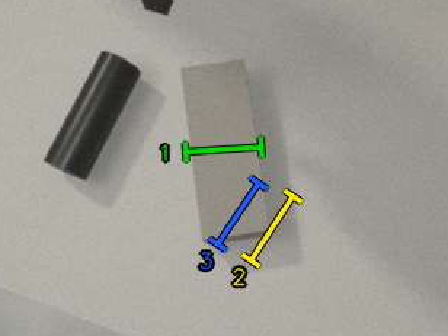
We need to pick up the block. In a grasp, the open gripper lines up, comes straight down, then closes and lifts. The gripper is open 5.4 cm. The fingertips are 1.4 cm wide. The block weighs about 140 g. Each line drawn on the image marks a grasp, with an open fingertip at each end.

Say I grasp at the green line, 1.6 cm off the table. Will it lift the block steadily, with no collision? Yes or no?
Yes
